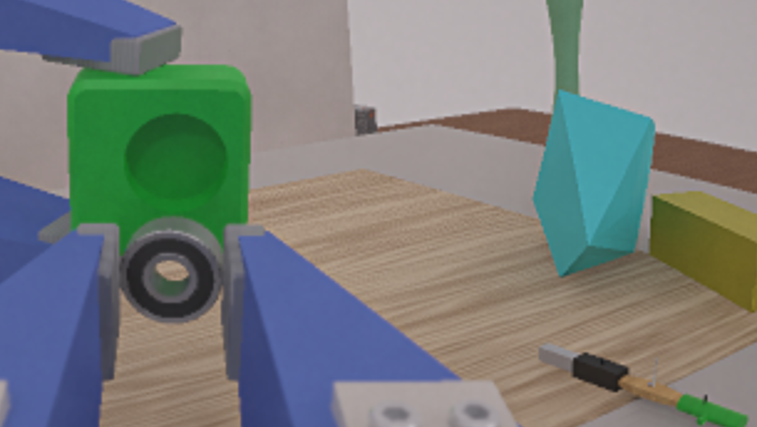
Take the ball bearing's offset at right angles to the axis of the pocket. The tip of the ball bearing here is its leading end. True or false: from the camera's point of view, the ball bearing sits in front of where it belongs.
False
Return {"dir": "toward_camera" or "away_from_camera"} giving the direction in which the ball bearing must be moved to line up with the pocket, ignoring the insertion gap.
{"dir": "toward_camera"}
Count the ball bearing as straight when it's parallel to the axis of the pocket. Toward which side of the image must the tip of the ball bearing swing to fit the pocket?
Left
